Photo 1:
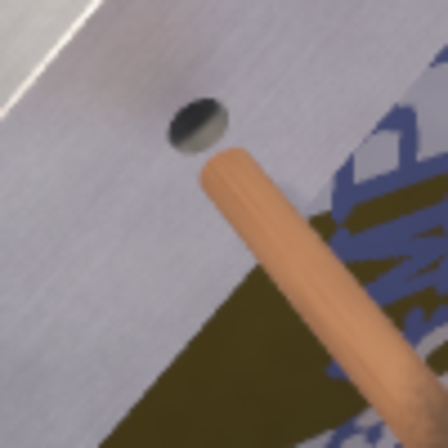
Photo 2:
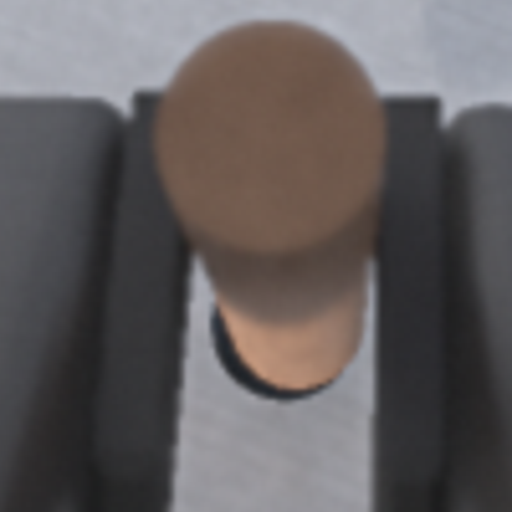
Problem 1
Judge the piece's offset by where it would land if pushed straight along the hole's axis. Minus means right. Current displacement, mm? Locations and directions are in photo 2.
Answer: -0.6 mm
